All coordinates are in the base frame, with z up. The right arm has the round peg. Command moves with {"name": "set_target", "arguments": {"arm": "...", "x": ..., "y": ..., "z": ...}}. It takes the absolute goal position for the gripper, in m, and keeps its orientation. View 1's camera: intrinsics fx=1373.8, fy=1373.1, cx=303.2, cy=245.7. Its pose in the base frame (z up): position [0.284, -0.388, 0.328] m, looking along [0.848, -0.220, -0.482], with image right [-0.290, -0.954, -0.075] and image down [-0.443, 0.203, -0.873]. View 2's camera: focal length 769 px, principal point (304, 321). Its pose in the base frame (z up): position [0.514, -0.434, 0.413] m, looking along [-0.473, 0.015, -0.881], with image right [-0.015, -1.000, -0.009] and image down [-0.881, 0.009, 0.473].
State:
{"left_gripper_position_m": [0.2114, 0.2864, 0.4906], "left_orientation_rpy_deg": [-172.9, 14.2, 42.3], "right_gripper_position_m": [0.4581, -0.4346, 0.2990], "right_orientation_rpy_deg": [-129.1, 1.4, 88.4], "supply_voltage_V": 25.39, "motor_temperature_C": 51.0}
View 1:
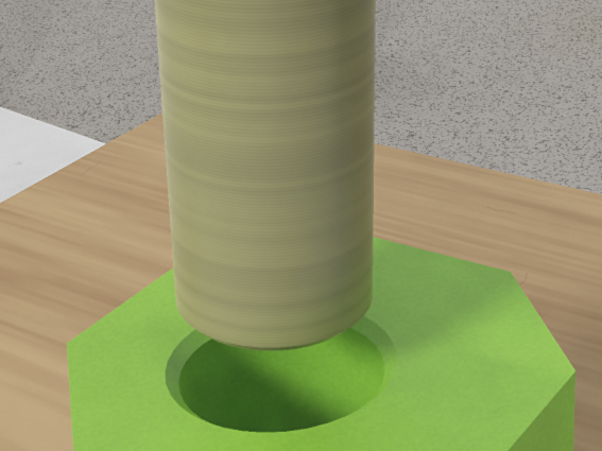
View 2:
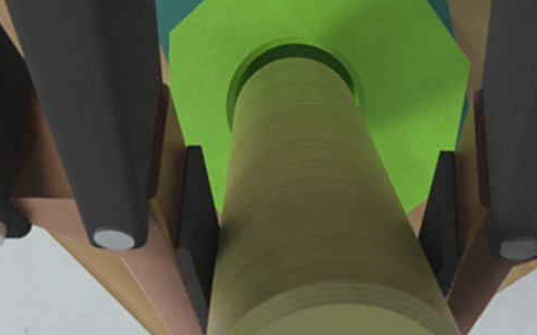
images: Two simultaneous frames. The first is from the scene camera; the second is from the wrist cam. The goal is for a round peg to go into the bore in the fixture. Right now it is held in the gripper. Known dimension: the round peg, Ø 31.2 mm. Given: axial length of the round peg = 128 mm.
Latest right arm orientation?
[-129.1, 1.4, 88.4]
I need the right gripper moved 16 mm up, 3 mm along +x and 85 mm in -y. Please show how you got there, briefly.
Now at [0.4581, -0.4346, 0.2990]
Move by [0.0030, -0.0850, 0.0160]
x: 0.4581 + 0.0030 = 0.4611
y: -0.4346 - 0.0850 = -0.5196
z: 0.2990 + 0.0160 = 0.3150
Answer: {"name": "set_target", "arguments": {"arm": "right", "x": 0.4611, "y": -0.5196, "z": 0.3150}}
